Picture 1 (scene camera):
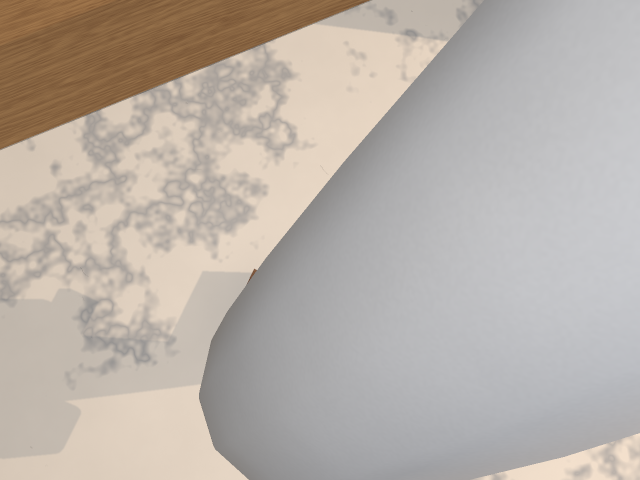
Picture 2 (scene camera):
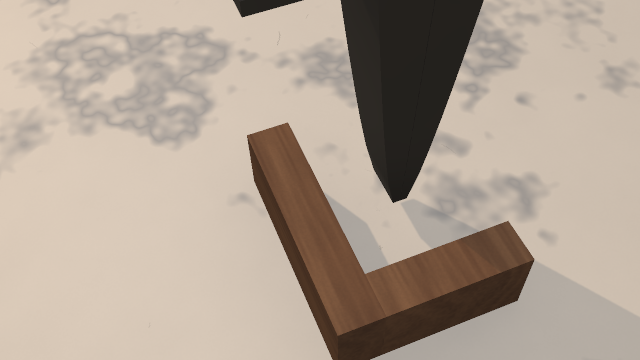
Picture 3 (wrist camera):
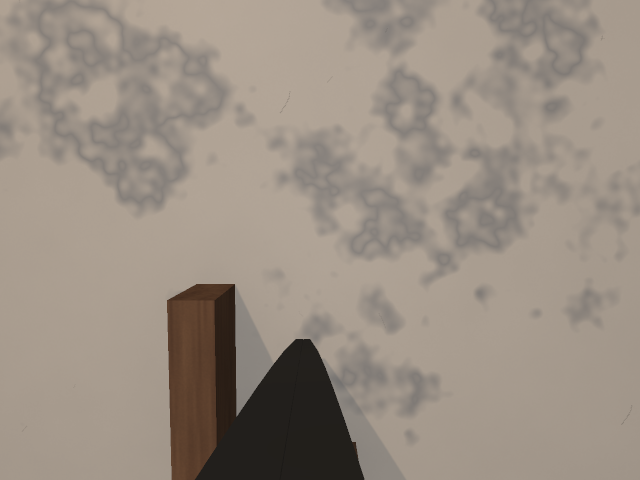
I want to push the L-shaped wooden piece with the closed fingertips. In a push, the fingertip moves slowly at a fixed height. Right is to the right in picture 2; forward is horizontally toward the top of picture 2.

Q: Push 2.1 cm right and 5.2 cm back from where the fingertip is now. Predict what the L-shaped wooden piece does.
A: It slides, and turns clockwise by about 15° (seen from above).
